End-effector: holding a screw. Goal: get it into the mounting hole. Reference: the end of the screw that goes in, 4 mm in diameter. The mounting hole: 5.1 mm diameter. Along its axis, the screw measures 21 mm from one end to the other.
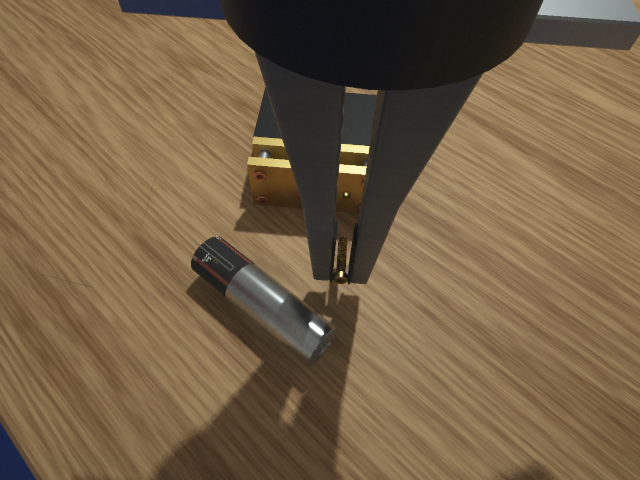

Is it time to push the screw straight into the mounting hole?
Yes. It's lined up and straight, so slide it straight in.
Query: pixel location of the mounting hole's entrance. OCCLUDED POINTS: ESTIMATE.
(346, 194)
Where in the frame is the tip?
(343, 238)
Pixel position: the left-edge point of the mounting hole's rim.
(341, 194)
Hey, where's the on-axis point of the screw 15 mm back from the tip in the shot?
(341, 268)
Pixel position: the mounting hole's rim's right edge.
(352, 195)
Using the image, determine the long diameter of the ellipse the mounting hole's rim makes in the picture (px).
11
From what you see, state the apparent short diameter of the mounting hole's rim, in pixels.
7
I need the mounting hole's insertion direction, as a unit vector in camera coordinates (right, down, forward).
[0.09, -0.83, 0.55]
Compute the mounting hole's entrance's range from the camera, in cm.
21.0 cm
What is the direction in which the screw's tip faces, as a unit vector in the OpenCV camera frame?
[0.09, -0.84, 0.54]
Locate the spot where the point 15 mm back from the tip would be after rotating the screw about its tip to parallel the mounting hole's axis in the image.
(340, 268)
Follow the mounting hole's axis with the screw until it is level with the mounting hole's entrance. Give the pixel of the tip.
(346, 194)
